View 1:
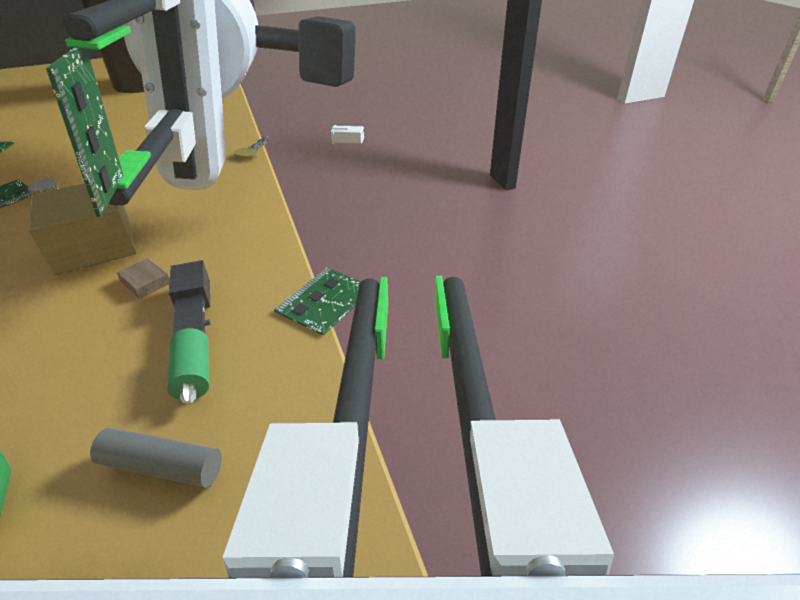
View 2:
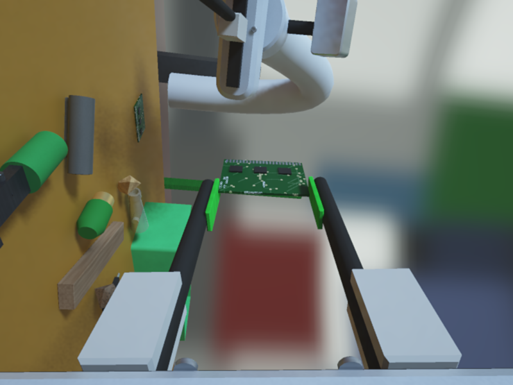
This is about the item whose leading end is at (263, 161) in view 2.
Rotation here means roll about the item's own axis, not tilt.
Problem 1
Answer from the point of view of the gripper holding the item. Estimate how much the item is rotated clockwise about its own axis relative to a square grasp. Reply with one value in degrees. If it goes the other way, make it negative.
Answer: 4

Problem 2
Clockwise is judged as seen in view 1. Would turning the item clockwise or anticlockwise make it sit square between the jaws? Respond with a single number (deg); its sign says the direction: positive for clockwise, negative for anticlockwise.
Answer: 4

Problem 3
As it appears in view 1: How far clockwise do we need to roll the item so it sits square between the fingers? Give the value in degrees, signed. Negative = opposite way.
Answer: 4

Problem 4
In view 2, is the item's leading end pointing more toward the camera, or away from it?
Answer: away
